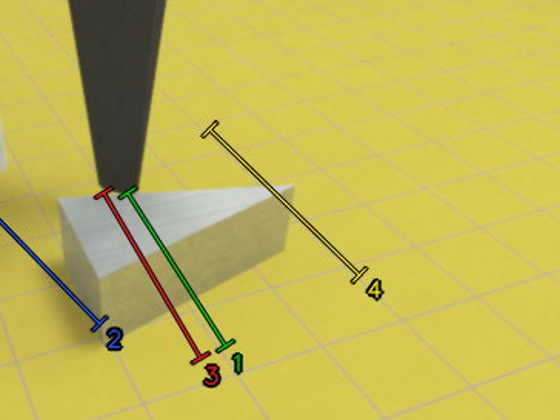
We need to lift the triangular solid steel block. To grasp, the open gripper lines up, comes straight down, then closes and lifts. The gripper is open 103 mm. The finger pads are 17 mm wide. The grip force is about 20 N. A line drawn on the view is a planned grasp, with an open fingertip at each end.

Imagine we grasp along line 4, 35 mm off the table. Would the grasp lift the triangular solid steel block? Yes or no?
No
